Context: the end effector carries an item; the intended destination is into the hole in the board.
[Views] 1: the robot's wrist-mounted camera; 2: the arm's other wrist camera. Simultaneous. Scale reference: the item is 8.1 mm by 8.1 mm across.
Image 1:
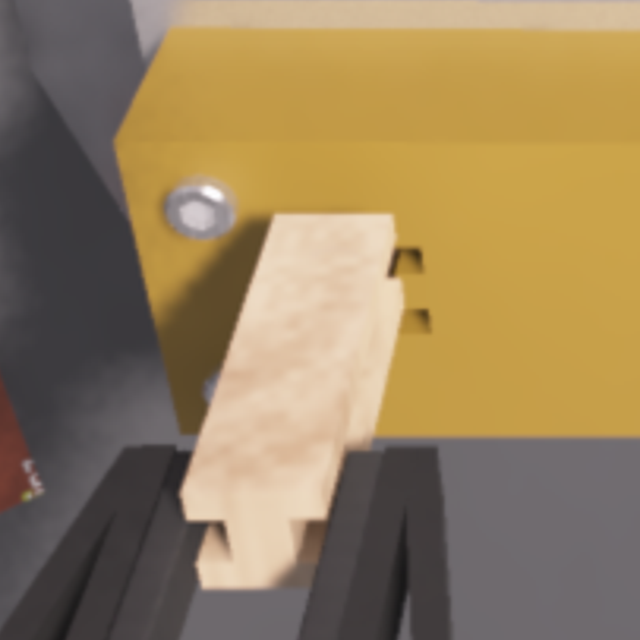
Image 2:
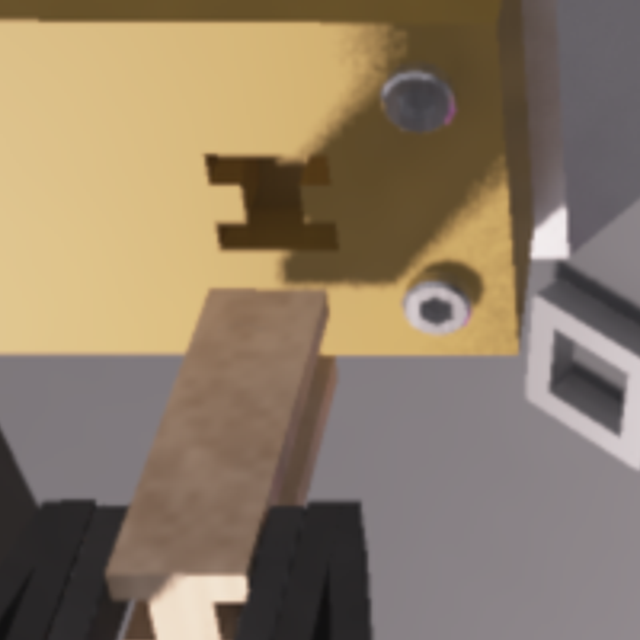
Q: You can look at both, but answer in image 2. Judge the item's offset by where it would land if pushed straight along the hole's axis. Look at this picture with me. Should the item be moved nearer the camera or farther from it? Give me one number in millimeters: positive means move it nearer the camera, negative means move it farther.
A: +7.0 mm
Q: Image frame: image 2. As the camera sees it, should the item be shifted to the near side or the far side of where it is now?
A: the near side
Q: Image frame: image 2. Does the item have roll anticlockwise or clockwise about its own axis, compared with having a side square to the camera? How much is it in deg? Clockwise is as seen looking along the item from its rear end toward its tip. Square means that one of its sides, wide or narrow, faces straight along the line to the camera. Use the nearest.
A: 19° anticlockwise
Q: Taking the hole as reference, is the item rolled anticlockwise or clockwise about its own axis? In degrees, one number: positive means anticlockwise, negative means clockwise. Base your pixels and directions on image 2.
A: 0
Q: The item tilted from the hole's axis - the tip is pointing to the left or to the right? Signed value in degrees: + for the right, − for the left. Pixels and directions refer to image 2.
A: +1
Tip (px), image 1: (340, 259)
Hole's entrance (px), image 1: (369, 291)
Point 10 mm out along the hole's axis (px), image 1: (343, 386)
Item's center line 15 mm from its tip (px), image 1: (297, 412)
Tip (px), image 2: (274, 333)
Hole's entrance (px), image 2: (272, 203)
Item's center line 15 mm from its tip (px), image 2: (225, 491)
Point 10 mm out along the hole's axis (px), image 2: (243, 296)
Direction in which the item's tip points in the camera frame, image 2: [0.01, -0.54, 0.84]
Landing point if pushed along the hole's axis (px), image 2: (288, 286)
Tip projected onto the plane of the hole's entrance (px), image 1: (354, 213)
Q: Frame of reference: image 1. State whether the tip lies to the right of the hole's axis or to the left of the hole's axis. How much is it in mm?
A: 2.6 mm left
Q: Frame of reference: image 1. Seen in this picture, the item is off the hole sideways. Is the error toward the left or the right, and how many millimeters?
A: Toward the left, 2.6 mm
